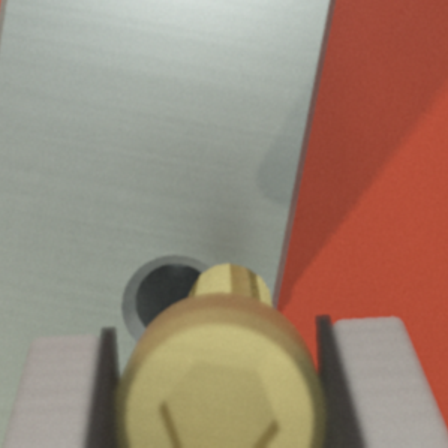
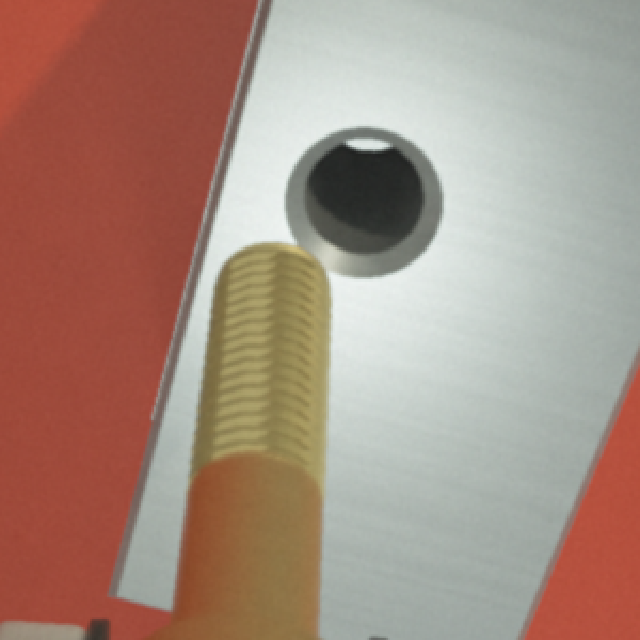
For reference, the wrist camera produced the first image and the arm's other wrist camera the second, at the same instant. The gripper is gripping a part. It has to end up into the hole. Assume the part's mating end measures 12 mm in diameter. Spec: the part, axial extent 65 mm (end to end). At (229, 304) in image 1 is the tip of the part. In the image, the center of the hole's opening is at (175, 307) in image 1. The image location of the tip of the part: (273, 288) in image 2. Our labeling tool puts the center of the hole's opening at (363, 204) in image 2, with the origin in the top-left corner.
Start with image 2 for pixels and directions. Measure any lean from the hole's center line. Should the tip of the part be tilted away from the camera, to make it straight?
Yes
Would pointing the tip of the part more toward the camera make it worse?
Yes
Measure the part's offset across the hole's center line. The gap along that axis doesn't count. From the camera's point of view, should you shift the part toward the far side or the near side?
The near side
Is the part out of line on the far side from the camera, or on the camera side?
On the far side from the camera, 5.3 mm.
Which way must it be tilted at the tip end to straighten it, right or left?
right
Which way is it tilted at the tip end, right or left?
left
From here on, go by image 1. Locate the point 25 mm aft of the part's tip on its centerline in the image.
(226, 335)
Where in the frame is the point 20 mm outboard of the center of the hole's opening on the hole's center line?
(172, 359)
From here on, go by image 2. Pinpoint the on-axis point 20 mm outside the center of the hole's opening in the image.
(358, 277)
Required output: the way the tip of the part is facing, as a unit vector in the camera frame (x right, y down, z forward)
[0.05, -0.67, 0.74]
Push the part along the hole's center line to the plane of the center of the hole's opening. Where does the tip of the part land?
(281, 242)
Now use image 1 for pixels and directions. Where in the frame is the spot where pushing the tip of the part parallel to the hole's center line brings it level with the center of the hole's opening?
(227, 275)
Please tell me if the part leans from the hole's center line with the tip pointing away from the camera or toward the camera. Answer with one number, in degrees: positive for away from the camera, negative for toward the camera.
12
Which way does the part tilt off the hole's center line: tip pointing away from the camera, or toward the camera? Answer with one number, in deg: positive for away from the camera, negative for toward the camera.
12
